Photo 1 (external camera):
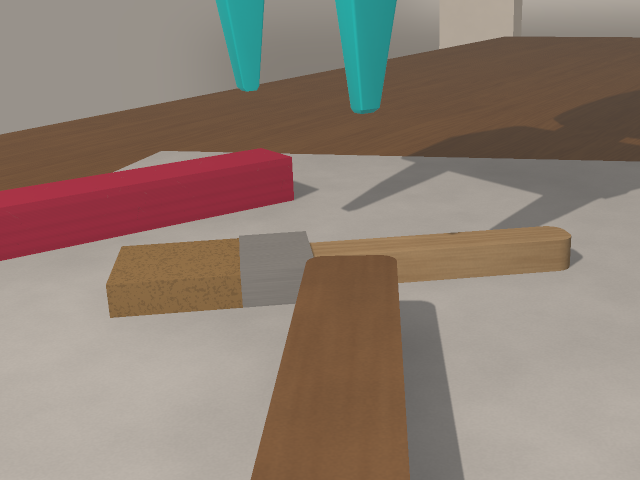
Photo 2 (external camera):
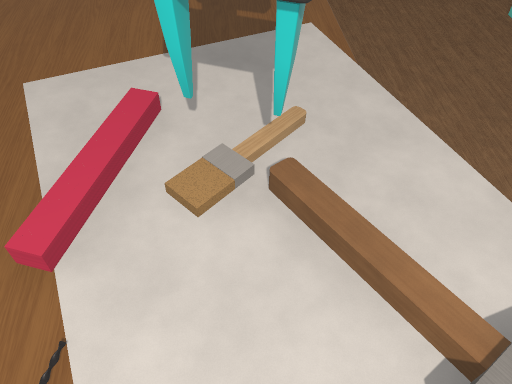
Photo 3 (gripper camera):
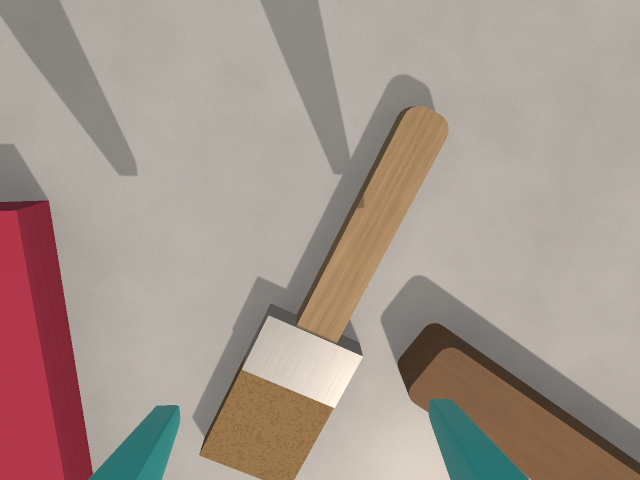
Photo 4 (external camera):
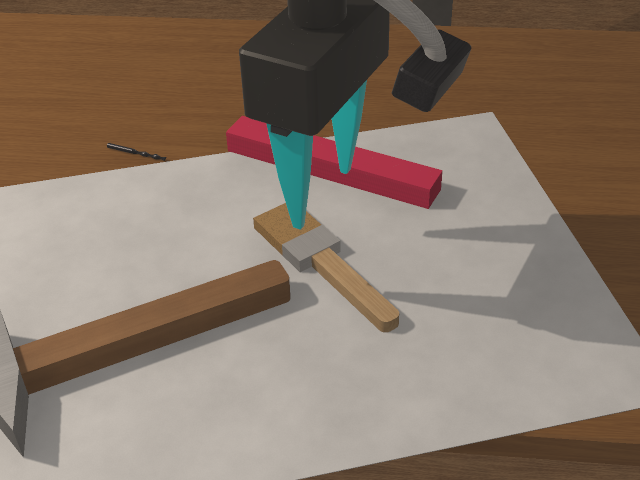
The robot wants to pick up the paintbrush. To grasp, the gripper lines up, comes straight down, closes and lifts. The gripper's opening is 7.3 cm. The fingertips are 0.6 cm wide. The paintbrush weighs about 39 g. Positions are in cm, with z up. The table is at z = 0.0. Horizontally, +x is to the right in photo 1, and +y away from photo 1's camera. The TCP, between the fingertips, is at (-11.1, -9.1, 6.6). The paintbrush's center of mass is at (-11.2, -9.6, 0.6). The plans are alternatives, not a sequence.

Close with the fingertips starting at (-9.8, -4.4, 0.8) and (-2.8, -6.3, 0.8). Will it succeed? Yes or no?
No

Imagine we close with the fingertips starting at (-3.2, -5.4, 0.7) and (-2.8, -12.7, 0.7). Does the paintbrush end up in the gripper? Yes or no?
Yes

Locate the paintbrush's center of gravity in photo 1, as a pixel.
(307, 265)

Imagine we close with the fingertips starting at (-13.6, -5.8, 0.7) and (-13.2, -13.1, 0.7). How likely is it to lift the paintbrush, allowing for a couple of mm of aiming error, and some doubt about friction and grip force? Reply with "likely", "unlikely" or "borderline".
likely

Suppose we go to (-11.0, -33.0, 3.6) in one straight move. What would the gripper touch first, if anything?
Nothing

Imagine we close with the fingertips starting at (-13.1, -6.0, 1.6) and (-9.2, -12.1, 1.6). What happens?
The fingers miss it, and close on air.

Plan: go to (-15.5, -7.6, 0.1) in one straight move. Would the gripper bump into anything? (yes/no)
yes

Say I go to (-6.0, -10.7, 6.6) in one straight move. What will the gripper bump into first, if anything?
Nothing

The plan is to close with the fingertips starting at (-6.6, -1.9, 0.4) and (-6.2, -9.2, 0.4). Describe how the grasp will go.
A finger hits the paintbrush on the way in.

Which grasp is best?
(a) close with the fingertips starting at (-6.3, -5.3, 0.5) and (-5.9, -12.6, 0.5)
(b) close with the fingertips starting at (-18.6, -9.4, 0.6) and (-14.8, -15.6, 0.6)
(a)

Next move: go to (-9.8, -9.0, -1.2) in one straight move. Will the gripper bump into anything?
Yes

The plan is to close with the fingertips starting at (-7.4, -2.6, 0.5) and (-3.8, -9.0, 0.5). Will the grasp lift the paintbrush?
No

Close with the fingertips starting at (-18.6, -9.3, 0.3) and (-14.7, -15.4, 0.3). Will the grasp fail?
Yes
